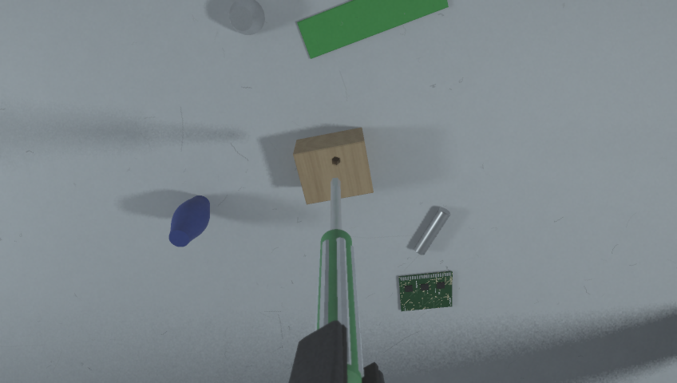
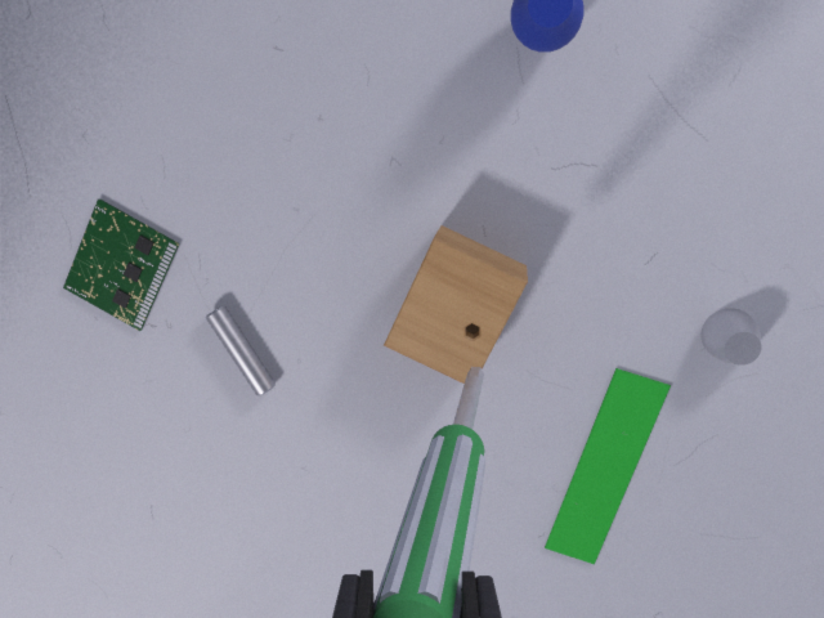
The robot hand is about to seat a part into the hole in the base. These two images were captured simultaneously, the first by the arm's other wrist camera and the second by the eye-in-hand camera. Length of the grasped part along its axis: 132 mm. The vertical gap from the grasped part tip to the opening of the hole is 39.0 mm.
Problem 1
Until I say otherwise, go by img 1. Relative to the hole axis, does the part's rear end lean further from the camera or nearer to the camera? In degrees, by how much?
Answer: further, 2°
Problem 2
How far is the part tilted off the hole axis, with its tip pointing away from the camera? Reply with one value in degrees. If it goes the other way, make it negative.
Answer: -2
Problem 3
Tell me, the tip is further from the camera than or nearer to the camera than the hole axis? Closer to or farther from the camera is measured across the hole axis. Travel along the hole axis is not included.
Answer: nearer
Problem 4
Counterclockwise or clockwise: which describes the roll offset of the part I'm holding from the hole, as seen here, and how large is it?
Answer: Counterclockwise, 24°.
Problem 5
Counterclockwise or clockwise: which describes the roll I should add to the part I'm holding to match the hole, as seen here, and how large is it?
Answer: Clockwise, 24°.
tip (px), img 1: (335, 181)
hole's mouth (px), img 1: (335, 161)
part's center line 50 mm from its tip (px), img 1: (336, 231)
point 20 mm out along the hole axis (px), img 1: (335, 173)
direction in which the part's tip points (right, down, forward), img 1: [-0.01, -0.49, 0.87]
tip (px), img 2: (475, 373)
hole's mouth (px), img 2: (472, 331)
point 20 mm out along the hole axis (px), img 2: (469, 348)
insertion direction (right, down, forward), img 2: [0.13, -0.27, 0.95]
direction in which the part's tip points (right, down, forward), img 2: [0.17, -0.25, 0.95]
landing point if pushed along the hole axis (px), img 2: (480, 337)
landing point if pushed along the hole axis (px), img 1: (335, 155)
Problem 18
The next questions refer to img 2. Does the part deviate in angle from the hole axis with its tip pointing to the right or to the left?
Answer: right
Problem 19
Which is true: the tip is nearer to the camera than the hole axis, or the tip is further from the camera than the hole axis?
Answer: further
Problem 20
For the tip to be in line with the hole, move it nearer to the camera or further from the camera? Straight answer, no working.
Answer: nearer
